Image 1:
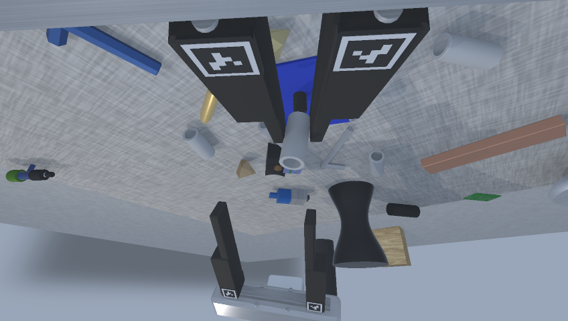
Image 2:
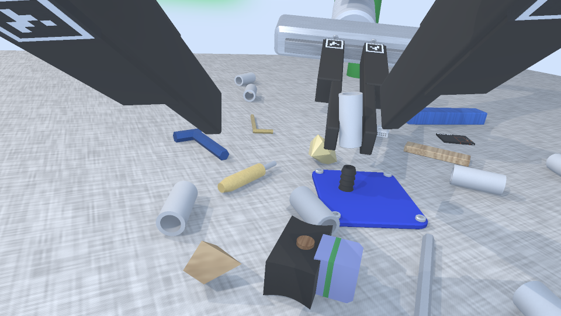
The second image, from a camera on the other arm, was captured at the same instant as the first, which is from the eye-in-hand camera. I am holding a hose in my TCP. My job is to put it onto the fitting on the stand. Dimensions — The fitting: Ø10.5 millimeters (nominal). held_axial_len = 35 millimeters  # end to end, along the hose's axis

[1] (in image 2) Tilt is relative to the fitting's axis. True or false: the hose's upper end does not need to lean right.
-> false
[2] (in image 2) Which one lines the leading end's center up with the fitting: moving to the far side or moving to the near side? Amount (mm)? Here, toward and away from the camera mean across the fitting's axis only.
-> Near side, 8.8 mm
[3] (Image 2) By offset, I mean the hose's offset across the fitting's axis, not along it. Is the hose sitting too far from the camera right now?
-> Yes
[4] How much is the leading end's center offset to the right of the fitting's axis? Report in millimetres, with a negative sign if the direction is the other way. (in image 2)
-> -1.7
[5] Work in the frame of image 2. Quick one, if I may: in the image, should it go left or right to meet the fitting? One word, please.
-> right
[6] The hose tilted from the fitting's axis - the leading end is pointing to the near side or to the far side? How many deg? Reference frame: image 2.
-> Near side, 3°
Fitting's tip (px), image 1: [300, 112]
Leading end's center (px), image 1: [299, 119]
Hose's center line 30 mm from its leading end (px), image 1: [292, 156]
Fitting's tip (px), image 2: [349, 167]
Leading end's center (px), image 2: [350, 145]
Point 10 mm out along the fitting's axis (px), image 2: [351, 153]
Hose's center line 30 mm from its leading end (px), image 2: [350, 101]
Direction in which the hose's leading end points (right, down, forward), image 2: [0.06, 0.95, 0.32]
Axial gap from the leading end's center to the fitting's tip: 12.7 mm
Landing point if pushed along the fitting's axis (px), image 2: [347, 161]
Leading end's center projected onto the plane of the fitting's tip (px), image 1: [299, 104]
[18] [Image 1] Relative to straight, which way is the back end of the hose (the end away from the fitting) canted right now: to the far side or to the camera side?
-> Camera side
